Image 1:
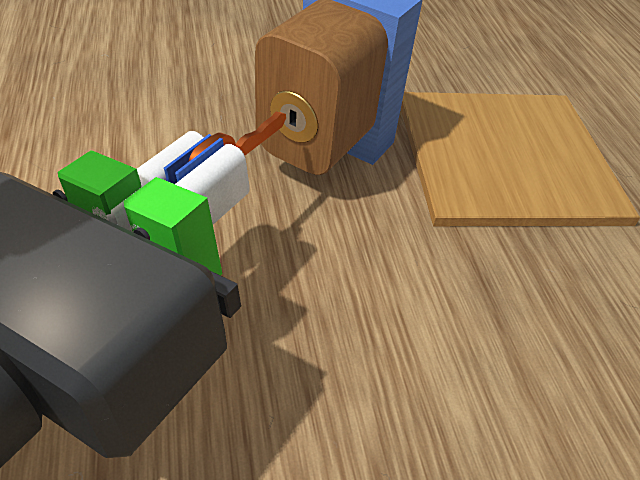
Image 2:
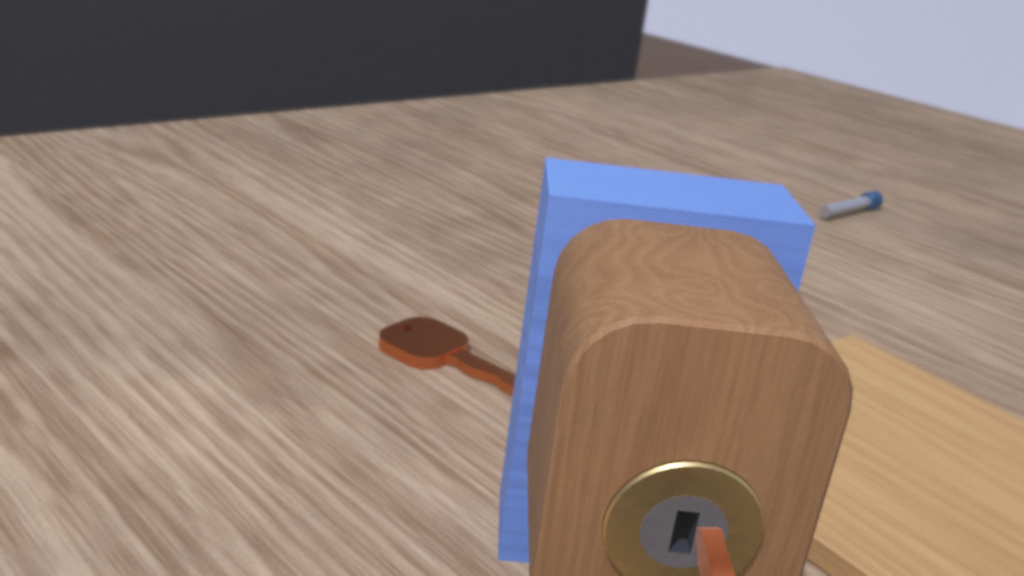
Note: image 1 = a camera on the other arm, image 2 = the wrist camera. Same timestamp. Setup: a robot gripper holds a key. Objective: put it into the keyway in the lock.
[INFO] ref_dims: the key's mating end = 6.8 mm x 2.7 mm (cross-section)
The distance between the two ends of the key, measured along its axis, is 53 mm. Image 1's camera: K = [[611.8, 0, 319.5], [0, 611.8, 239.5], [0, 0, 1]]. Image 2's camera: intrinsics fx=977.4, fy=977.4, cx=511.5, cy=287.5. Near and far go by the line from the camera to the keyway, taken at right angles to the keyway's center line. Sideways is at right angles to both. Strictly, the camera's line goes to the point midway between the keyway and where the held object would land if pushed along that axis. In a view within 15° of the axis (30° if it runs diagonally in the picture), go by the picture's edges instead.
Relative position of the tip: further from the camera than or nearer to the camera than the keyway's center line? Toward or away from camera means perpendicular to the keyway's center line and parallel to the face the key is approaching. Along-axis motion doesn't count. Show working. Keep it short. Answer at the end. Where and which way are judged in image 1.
Image 1: tip at (283, 115), keyway at (292, 118)
Image 2: tip at (706, 533), keyway at (683, 532)
Let g be the gap along the axis, d the offset away from image 1's camera, and s the offset downward in image 1
s ≈ -3.3 mm
In image 1 it looks 2.3 mm out along the axis: 0.73 g + 0.68 d + 0.01 s = 2.3
In image 2 it looks 2.9 mm across the axis (right is positive): -0.86 d + 0.51 s = 2.9
Solving: g = 8.2 mm, d = -5.3 mm
=> Nearer
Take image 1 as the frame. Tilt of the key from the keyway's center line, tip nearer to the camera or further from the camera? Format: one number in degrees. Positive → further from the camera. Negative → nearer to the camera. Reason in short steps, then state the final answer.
Tip at (283, 115)
20 mm back along its center line: (252, 138)
If it were straight, that would be at (253, 139)
The difference has a component of 0.8 px nearer to the camera
At about 1.67 px/mm, that's 0.8 / 1.67 = 0.5 mm
Its back end leans asin(0.5 / 20) = 1° that way, so its tip points further from the camera
=> 1
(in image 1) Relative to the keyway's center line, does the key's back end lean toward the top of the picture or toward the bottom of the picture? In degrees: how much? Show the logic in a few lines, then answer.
Tip at (283, 115)
20 mm back along its center line: (252, 138)
If it were straight, that would be at (253, 139)
The difference has a component of 1.5 px toward the top of the picture
At about 2.7 px/mm, that's 1.5 / 2.7 = 0.6 mm
Its back end leans asin(0.6 / 20) = 2° that way, so its tip points toward the bottom of the picture
=> Up, 2°
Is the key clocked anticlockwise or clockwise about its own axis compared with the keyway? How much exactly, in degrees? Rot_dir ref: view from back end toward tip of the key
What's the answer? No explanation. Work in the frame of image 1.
Anticlockwise, 7°
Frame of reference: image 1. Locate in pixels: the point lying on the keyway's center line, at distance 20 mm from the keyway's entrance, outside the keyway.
(264, 141)
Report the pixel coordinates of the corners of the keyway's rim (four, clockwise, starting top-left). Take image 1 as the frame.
(289, 109), (296, 112), (295, 126), (289, 123)
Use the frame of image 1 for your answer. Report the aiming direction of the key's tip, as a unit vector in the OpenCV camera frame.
[0.54, -0.56, 0.63]
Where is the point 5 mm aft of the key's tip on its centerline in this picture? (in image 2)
(713, 556)
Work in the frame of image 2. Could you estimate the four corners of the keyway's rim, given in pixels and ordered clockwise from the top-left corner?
(677, 510), (700, 512), (690, 553), (667, 551)
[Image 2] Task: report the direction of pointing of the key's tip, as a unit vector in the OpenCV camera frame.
[0.01, -0.37, 0.93]
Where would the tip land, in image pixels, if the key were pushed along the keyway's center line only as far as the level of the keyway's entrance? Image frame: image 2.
(696, 497)
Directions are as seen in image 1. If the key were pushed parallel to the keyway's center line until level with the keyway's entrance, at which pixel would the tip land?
(294, 105)
